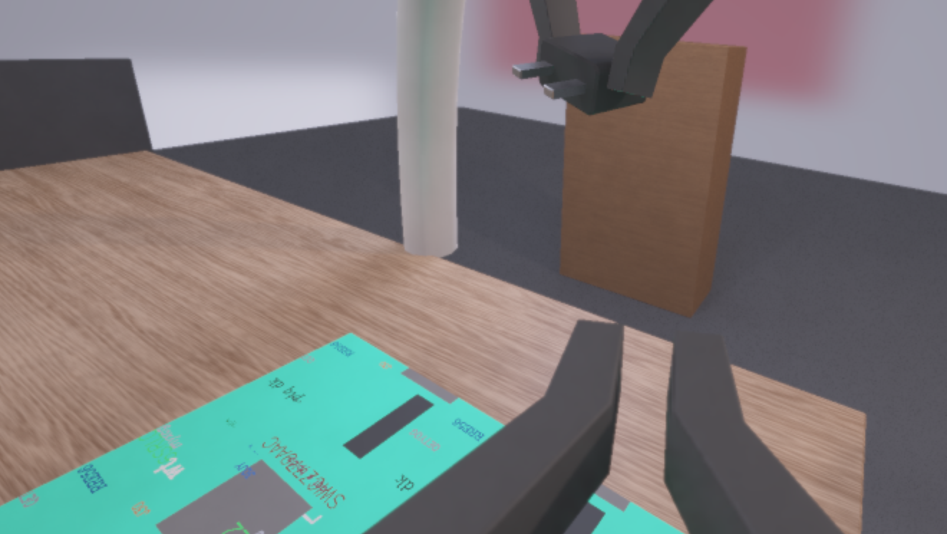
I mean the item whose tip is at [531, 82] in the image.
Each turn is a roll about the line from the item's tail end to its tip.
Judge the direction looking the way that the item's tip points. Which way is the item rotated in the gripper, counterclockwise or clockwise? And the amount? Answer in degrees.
14° counterclockwise
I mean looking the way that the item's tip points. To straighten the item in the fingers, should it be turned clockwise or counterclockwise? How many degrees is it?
14° clockwise
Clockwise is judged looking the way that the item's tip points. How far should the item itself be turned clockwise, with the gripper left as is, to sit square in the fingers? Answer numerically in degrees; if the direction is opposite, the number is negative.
14
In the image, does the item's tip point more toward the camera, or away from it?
Toward
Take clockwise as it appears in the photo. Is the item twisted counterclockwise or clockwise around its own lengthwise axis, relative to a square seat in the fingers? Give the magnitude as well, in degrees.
14° clockwise
